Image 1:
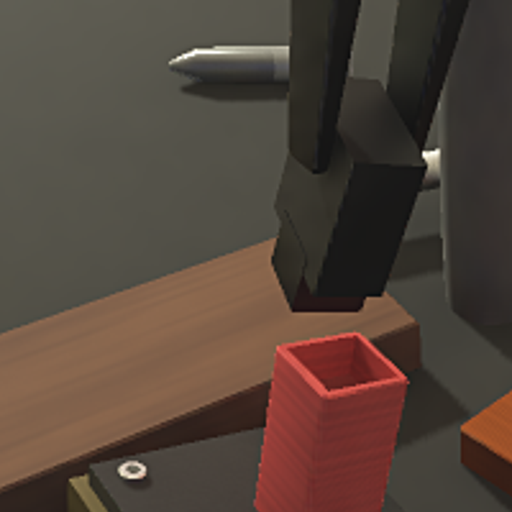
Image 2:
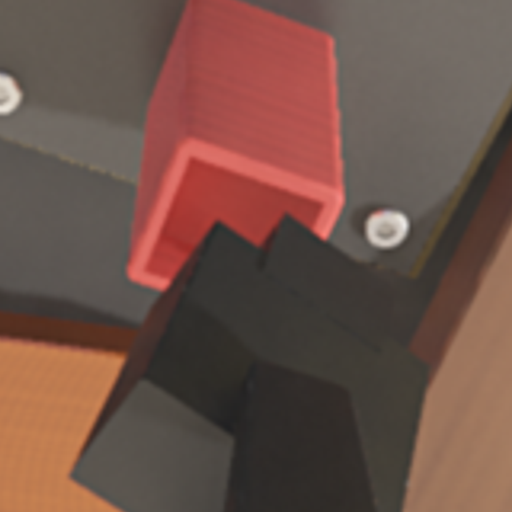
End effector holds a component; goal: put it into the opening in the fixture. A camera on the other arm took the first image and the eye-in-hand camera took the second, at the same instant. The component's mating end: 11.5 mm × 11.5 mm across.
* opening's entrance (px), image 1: (342, 362)
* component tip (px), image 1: (315, 288)
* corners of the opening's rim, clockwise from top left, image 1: (286, 347), (356, 335), (399, 376), (328, 391)
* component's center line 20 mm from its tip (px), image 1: (347, 183)
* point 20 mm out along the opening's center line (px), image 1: (362, 249)
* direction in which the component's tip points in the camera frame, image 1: [-0.32, 0.70, 0.63]
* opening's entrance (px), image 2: (232, 238)
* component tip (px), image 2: (304, 293)
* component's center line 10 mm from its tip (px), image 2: (283, 354)
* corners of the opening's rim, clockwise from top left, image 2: (189, 155), (326, 203), (272, 314), (142, 272)
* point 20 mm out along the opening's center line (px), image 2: (227, 369)
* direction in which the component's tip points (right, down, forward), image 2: [0.20, -0.61, 0.77]
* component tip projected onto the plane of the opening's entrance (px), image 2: (302, 226)
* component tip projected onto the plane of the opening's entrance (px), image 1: (306, 348)
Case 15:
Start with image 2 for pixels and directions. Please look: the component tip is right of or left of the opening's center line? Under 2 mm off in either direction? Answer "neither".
right
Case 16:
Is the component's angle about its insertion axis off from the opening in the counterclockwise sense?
No.
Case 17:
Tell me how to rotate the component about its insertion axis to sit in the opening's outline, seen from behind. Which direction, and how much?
Counterclockwise, 12 degrees
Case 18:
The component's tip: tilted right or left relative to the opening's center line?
right
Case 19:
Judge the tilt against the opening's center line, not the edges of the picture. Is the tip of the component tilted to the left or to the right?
The tip is tilted to the right.
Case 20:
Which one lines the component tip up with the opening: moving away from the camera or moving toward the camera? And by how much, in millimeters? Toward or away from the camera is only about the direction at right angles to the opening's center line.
away, 1 mm
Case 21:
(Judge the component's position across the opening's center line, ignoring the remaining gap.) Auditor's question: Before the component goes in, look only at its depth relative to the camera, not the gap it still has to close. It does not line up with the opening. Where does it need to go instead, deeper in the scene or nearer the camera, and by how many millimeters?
Deeper in the scene, 1 mm
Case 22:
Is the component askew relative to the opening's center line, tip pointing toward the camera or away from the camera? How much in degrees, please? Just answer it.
away, 4°
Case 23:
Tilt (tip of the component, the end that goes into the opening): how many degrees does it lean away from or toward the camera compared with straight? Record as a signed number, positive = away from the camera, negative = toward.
4°
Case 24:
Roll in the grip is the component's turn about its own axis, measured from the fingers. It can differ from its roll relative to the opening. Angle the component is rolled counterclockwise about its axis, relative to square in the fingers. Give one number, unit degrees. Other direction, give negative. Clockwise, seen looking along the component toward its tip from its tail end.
-12
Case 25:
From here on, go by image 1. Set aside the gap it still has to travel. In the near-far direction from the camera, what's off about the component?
It's too far from the camera.
